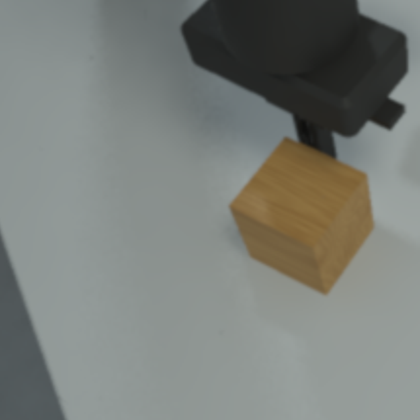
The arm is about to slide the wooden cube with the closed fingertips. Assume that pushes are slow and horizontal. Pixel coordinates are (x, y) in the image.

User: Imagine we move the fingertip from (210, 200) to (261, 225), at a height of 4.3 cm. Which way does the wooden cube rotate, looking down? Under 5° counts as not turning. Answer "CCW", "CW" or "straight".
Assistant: CCW
